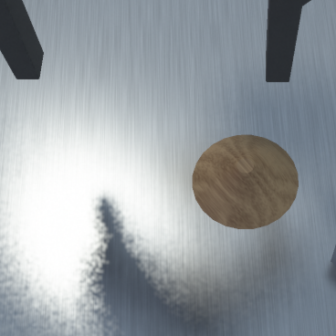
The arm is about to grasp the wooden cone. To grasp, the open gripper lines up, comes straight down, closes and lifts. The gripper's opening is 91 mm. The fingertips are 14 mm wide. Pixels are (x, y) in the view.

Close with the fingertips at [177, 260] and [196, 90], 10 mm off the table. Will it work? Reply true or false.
false
